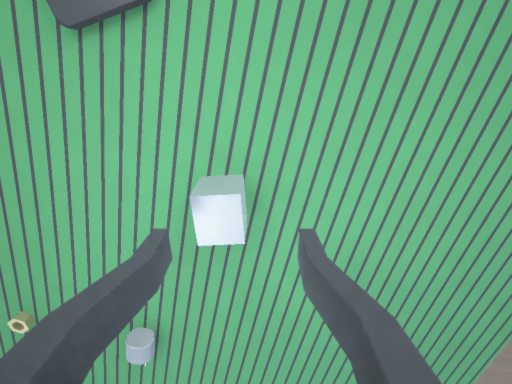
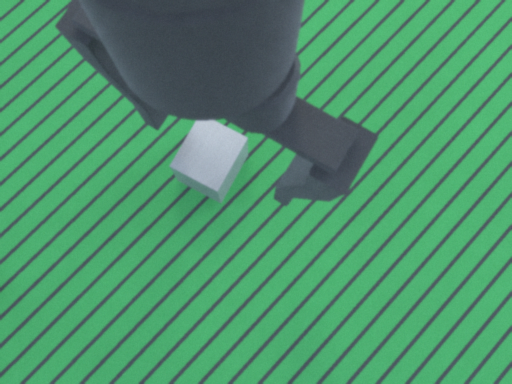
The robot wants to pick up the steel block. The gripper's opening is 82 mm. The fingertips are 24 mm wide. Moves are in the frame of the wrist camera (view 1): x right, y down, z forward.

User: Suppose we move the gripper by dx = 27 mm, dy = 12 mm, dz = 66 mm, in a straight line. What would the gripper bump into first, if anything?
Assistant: The steel block

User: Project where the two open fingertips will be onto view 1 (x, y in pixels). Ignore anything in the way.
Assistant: (224, 243) and (317, 243)

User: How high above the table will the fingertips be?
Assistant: 16 mm

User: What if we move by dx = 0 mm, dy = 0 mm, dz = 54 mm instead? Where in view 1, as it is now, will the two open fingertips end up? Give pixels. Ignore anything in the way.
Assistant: (190, 232) and (288, 232)

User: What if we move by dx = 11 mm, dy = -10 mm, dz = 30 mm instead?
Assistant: (197, 224) and (306, 224)
